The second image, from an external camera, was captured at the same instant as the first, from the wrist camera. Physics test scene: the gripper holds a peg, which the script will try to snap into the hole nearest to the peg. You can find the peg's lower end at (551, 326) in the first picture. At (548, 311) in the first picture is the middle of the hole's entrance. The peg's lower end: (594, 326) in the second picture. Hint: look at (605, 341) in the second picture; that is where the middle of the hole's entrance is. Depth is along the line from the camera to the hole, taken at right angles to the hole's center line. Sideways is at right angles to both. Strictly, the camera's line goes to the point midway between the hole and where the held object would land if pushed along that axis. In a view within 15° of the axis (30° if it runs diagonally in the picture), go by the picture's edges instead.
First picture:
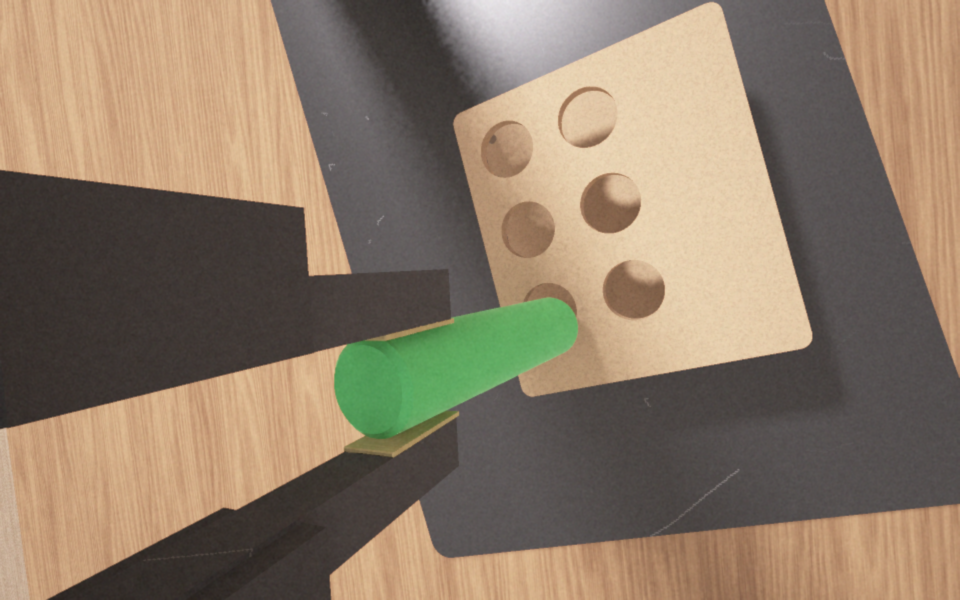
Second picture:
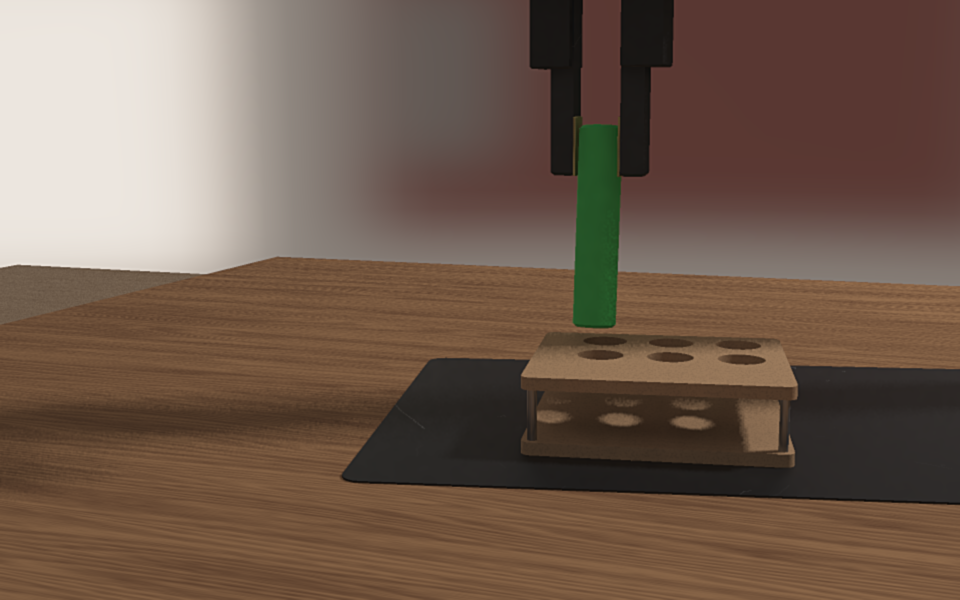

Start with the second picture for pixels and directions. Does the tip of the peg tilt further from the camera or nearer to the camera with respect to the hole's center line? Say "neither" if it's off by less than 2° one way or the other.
nearer
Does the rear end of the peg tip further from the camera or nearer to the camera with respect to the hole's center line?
further
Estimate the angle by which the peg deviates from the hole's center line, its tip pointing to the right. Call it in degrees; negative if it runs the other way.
-1
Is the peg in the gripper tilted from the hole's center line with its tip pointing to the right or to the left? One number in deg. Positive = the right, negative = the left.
-1
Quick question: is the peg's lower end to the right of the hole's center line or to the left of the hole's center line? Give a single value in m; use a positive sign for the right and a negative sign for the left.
-0.007
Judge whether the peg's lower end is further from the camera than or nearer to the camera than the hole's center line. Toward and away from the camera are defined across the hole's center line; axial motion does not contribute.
nearer
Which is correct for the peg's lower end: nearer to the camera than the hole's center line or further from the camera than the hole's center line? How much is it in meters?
0.002 m nearer
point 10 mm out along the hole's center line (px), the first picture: (542, 313)
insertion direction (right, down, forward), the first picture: [0.40, -0.07, 0.91]
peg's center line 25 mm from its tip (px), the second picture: (595, 283)
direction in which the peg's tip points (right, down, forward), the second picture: [-0.03, 1.00, 0.06]
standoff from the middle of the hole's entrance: 0.009 m
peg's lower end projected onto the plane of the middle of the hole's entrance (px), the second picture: (593, 341)
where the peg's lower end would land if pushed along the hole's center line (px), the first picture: (556, 323)
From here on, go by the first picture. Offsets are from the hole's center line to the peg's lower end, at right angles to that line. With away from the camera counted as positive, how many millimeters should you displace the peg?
1 mm
